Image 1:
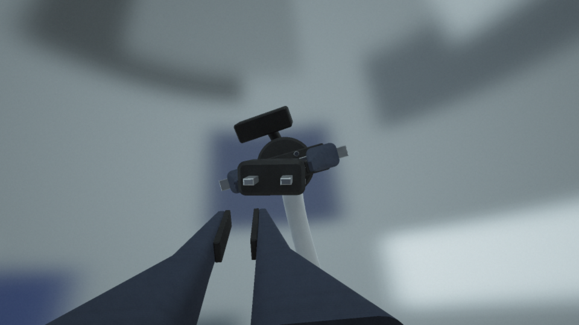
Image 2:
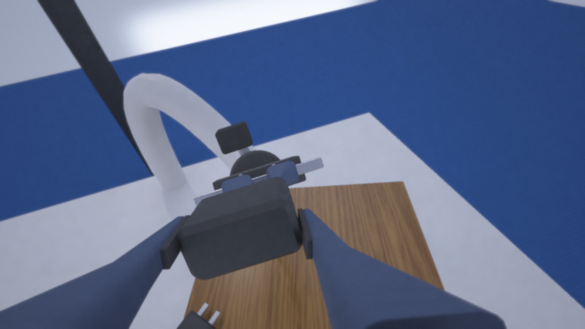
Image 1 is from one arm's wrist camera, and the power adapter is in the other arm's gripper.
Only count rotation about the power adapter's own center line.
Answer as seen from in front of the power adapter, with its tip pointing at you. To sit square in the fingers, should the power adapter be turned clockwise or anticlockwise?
Anticlockwise
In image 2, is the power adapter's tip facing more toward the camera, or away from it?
Away
